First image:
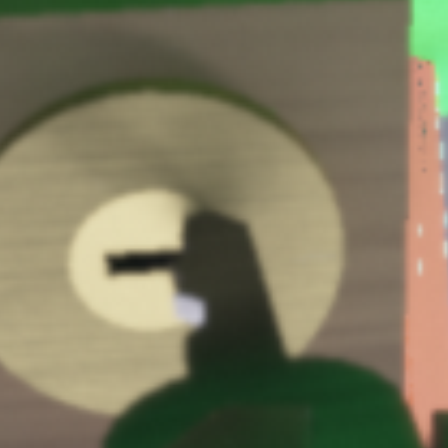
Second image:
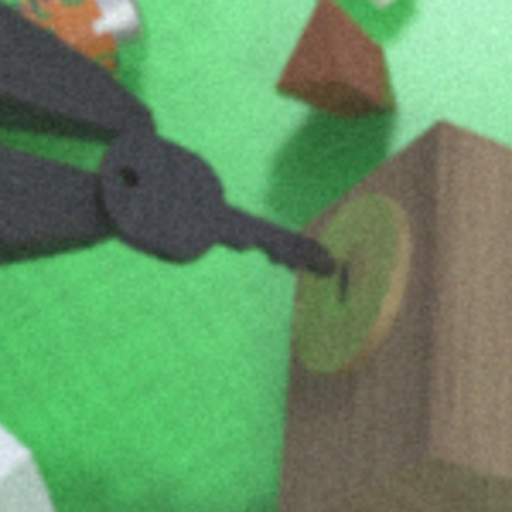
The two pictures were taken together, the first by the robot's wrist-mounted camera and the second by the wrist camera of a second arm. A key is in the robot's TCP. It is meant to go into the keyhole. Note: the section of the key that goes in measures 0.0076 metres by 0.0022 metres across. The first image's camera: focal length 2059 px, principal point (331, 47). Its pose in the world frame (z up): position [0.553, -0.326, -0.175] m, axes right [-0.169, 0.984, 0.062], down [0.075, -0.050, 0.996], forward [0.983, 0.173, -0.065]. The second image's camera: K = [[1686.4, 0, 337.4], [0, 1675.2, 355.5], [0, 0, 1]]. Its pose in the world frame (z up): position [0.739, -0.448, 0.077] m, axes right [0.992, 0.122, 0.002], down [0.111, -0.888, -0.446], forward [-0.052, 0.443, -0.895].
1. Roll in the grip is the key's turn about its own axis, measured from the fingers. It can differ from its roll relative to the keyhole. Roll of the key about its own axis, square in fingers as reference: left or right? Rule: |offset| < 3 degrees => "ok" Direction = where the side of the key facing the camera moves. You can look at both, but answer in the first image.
Left
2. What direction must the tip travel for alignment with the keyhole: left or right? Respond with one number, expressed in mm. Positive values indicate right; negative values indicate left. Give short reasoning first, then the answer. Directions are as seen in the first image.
Tip at (199, 223), keyhole at (152, 261)
Gap along the axis ≈ 0.2 mm
Pushed straight in, it lands at (198, 221)
Its miss has a component of 50.0 px right
Scale that way ≈ 12.18 px/mm
Offset = 50.0 / 12.18 = 4.1 mm
Final answer: -4.1
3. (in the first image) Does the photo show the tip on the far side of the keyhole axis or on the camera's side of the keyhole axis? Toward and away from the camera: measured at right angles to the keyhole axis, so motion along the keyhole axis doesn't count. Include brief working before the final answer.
The first image: tip at (199, 223), keyhole at (152, 261)
The second image: tip at (333, 270), keyhole at (344, 283)
Let g be the gap along the axis, d the offset away from the first image's camera, and s the offset to the right in the first image
s ≈ 4.1 mm
In the first image it looks -2.8 mm out along the axis: 0.56 g + 0.83 d - 0.02 s = -2.8
In the second image it looks 2.5 mm out along the axis: 0.9 g - 0.36 d + 0.26 s = 2.5
Solving: g = 0.2 mm, d = -3.4 mm
Final answer: Camera's side
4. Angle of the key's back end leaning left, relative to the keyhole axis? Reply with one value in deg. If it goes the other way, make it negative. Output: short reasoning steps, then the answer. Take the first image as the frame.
Tip at (199, 223)
20 mm back along its center line: (236, 365)
If it were straight, that would be at (216, 369)
The difference has a component of 20.1 px right
At about 13.63 px/mm, that's 20.1 / 13.63 = 1.5 mm
Its back end leans asin(1.5 / 20) = 4° that way, so its tip points left
Final answer: -4
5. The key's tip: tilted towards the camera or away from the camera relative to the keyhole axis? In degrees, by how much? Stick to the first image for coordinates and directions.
0 degrees
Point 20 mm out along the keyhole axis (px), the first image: (164, 411)
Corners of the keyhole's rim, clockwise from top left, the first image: (103, 251), (199, 245), (200, 270), (105, 277)
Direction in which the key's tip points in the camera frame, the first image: [-0.19, -0.45, 0.87]
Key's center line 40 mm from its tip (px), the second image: (121, 181)
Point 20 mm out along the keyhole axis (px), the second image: (239, 246)
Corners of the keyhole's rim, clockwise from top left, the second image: (341, 265), (349, 259), (346, 300), (338, 306)
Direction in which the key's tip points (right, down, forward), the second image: [0.85, 0.34, 0.41]
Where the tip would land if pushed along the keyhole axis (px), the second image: (334, 271)
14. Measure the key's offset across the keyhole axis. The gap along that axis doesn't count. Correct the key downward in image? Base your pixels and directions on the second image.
Yes
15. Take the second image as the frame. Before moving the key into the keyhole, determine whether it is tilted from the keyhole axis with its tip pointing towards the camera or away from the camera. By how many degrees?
Towards, 3 degrees
